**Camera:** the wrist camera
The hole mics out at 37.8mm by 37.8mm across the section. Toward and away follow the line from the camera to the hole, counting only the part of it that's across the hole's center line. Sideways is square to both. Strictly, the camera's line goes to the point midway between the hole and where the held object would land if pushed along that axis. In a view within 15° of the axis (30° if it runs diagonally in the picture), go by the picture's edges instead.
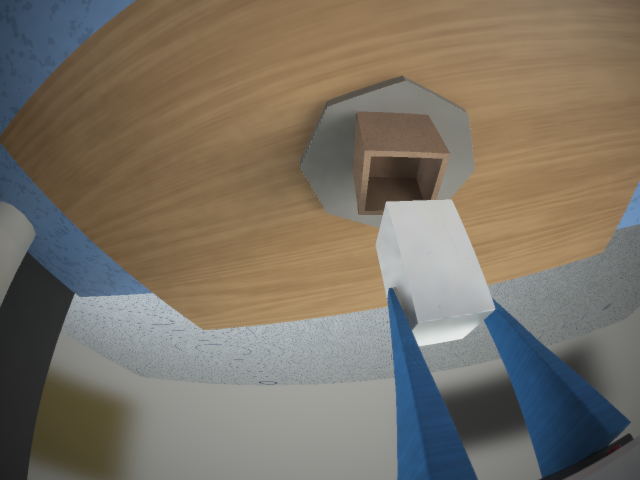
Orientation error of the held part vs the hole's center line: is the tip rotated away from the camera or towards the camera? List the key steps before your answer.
Tip at (412, 222)
50 mm back along its center line: (437, 309)
If it were straight, that would be at (432, 307)
The difference has a component of 3.8 px away from the camera
At about 0.93 px/mm, that's 3.8 / 0.93 = 4.1 mm
Its rear end leans asin(4.1 / 50) = 5° that way, so its tip points towards the camera
Answer: Towards
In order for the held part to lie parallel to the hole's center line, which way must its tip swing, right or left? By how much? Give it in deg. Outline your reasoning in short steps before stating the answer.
Tip at (412, 222)
50 mm back along its center line: (437, 309)
If it were straight, that would be at (432, 307)
The difference has a component of 5.4 px right
At about 2.22 px/mm, that's 5.4 / 2.22 = 2.4 mm
Its rear end leans asin(2.4 / 50) = 3° that way, so its tip points left
Answer: Right, 3 deg
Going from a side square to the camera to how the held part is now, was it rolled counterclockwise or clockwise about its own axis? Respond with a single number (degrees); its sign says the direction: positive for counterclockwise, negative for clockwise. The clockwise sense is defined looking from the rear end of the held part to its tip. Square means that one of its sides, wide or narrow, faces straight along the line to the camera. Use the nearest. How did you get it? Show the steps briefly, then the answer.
Across its tip, its midline runs from (380, 224) to (441, 221)
Square to the camera, that would run from (381, 233) to (443, 212)
So it's rolled about 25° clockwise
Answer: -25
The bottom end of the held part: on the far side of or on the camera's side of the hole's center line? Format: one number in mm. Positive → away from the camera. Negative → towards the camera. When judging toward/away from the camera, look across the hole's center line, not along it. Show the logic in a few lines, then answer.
Tip at (412, 222), hole at (402, 185)
Gap along the axis ≈ 16.0 mm
Pushed straight in, it lands at (406, 202)
Its miss has a component of 16.9 px away from the camera
Scale that way ≈ 1.31 px/mm
Offset = 16.9 / 1.31 = 12.9 mm
Answer: +12.9
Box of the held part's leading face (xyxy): [375, 199, 451, 244]
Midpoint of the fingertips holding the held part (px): (433, 290)
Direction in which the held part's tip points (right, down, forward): [-0.08, -0.79, 0.61]
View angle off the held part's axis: 54 deg
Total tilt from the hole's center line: 5 deg
